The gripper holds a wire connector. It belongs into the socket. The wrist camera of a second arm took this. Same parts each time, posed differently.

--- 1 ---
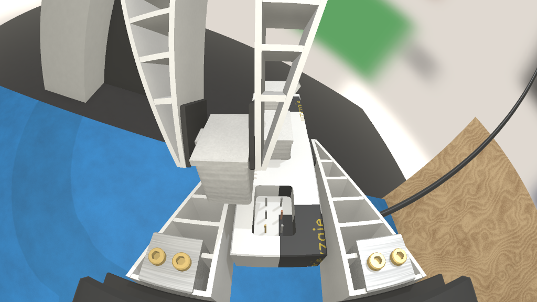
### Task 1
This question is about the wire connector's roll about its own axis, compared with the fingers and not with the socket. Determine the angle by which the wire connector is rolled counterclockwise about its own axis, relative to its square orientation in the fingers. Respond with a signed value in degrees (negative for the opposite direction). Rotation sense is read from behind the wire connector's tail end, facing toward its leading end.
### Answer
0.0
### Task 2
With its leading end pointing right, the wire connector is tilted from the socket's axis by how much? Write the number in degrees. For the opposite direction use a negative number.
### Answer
-0.5
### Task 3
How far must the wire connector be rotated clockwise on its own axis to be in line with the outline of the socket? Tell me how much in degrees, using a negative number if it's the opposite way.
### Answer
-0.3
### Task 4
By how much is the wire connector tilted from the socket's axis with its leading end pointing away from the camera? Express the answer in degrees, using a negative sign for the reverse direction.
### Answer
-2.6
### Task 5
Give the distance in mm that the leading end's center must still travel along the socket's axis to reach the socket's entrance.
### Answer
9 mm

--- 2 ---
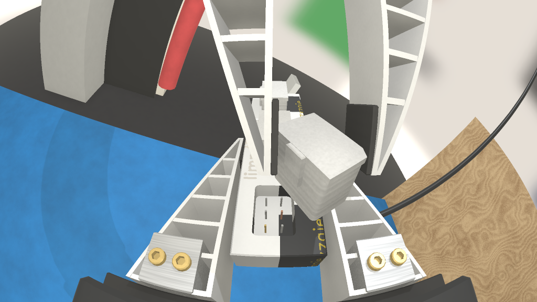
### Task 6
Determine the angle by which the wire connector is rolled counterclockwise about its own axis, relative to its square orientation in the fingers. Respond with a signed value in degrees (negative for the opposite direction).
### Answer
31.9
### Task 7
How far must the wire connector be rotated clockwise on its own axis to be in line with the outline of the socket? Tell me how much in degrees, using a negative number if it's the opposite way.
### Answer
31.9
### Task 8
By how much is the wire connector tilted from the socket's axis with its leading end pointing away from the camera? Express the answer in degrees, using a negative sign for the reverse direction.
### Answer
-2.8
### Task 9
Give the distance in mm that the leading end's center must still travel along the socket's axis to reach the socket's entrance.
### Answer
12 mm

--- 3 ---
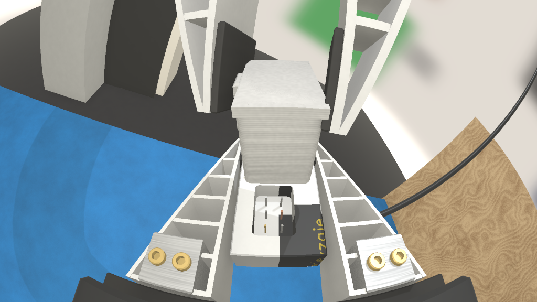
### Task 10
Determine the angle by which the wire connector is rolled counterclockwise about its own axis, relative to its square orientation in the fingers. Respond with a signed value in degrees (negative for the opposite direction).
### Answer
14.7
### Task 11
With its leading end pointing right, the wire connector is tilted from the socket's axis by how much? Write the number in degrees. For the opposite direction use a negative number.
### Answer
0.4
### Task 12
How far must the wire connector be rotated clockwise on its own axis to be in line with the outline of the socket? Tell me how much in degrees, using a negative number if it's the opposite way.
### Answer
0.0
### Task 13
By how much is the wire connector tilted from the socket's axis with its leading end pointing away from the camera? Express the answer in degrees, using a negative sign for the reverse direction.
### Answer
0.1
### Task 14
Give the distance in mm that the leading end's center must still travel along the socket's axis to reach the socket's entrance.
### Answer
29 mm

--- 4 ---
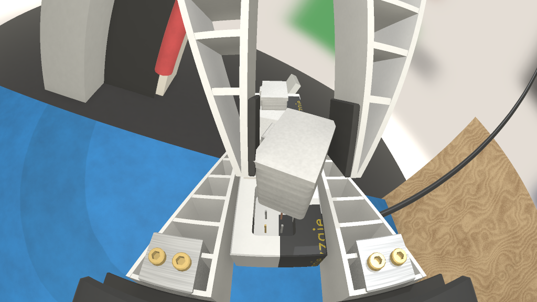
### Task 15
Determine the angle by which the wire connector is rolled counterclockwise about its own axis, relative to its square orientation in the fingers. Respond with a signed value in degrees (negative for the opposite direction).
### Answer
-24.5
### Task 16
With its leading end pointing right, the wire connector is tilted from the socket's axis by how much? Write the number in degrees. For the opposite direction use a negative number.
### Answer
0.5
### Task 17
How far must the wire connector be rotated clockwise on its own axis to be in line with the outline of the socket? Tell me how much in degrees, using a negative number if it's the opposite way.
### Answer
-24.6
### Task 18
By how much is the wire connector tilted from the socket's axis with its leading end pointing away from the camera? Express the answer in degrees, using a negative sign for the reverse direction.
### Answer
1.7
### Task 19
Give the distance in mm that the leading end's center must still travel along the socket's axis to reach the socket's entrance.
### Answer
14 mm

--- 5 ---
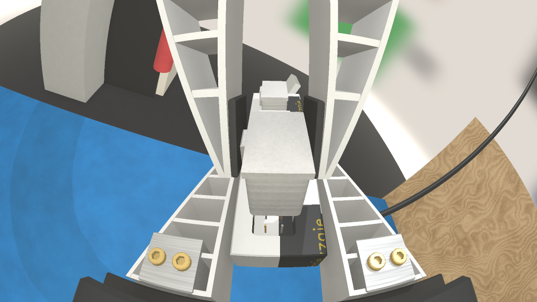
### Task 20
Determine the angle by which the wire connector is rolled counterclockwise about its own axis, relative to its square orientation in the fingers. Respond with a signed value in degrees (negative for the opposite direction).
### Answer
0.0
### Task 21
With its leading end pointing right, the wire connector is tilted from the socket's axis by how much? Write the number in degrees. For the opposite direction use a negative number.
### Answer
0.0
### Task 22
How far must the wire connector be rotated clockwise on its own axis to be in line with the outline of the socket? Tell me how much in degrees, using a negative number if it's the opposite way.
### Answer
0.0
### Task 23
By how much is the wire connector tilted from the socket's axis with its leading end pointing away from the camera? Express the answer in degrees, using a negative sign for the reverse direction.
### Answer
0.0
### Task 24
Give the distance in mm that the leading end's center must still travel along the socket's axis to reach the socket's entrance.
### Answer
14 mm

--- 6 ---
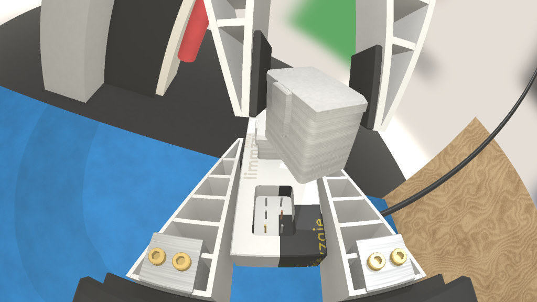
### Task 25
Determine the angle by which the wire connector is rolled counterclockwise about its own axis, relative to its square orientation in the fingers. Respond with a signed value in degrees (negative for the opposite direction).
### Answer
32.0
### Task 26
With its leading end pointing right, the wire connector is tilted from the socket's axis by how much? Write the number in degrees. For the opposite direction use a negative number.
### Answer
-1.0
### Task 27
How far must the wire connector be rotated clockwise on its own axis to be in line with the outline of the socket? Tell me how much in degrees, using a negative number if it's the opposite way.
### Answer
25.1
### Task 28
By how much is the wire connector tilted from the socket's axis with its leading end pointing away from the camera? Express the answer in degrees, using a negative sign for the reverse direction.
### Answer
-3.1
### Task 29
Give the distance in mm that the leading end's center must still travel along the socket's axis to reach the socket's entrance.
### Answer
27 mm

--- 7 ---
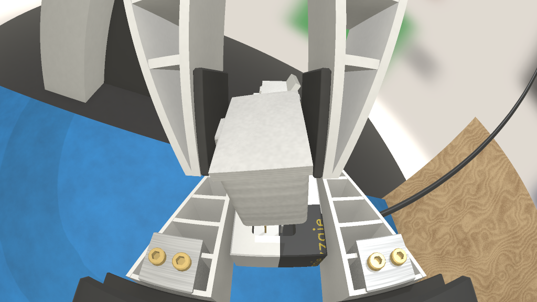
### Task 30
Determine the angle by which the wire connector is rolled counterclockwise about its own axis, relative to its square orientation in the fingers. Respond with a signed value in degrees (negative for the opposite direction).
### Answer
0.0
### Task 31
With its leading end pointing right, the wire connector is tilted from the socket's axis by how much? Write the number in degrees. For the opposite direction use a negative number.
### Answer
7.9
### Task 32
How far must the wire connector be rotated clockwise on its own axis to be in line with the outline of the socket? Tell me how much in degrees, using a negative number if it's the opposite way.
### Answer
0.1
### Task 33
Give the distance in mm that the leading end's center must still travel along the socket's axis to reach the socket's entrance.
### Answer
24 mm

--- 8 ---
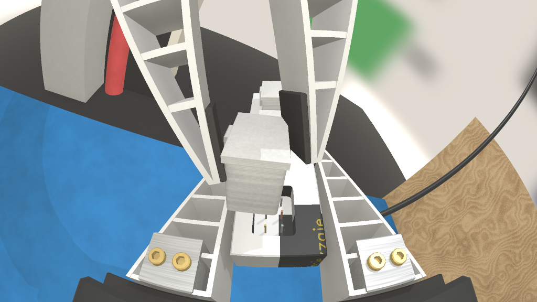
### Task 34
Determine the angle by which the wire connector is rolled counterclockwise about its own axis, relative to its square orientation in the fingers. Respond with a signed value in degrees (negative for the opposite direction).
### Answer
-16.9
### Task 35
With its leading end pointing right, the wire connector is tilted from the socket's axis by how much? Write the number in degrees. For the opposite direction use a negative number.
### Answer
-5.9
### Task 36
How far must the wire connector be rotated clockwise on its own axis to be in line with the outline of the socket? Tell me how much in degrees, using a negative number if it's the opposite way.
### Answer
-1.8
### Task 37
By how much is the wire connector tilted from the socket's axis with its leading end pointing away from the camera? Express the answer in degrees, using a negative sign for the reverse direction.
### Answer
-8.6
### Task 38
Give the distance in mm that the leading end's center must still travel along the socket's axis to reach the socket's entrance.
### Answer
13 mm
